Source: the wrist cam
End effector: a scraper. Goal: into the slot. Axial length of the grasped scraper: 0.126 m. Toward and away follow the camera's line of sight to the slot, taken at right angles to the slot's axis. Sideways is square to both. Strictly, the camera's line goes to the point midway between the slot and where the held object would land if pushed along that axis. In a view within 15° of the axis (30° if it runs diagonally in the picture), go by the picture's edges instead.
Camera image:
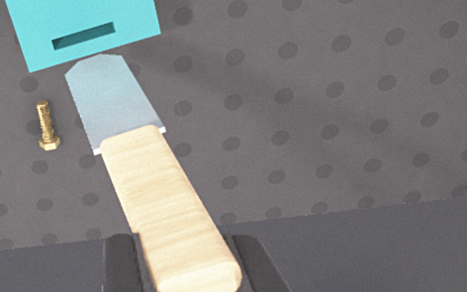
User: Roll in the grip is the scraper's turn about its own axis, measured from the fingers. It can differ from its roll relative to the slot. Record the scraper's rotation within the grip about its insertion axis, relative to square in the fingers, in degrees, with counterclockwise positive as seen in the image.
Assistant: +17°
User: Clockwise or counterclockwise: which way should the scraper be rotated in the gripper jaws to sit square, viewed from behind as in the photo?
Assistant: Clockwise
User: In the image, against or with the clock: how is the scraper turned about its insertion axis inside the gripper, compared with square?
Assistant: against the clock
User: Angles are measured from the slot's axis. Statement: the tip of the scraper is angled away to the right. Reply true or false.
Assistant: false
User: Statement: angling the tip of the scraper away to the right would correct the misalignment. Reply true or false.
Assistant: true
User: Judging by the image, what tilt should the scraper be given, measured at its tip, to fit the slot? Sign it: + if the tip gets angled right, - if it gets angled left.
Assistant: 3°
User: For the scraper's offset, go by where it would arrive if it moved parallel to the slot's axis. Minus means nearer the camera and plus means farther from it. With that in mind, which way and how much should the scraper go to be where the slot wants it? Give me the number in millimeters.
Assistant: -5 mm
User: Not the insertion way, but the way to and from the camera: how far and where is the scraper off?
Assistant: 5 mm too far from the camera
